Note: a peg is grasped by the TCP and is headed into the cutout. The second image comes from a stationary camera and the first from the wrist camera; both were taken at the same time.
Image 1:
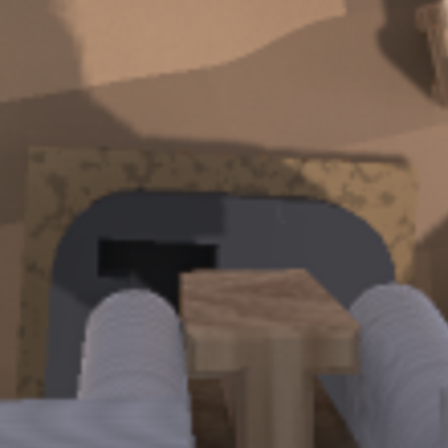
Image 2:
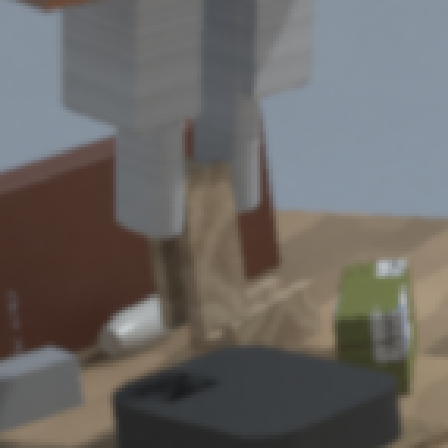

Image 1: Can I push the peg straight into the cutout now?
Not yet. Twist the peg 4° clockwise, as seen from its rear end. Shift the peg 11 mm to the left and 2 mm toward the top of the picture. Then slide it straight in.
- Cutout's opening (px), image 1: (155, 301)
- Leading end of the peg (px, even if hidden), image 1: (244, 332)
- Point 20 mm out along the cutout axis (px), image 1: (155, 328)
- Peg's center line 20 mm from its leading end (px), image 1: (257, 367)
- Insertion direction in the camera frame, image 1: [-0.04, 0.02, 1.00]
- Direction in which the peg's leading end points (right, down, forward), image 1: [-0.02, 0.02, 1.00]
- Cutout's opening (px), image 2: (175, 387)
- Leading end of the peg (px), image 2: (206, 322)
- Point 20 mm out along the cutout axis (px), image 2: (164, 309)
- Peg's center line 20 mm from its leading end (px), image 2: (195, 244)
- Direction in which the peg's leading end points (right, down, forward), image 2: [0.08, 0.97, 0.24]
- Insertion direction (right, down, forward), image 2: [0.07, 0.97, 0.23]
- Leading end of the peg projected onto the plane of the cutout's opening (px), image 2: (213, 374)
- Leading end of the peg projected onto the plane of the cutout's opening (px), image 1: (236, 313)

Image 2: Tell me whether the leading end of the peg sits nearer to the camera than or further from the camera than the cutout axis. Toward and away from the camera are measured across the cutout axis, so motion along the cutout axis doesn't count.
Further

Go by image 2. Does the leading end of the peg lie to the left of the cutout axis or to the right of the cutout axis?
Right

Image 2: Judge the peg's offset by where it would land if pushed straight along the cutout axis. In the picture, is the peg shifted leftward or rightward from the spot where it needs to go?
It's shifted rightward.
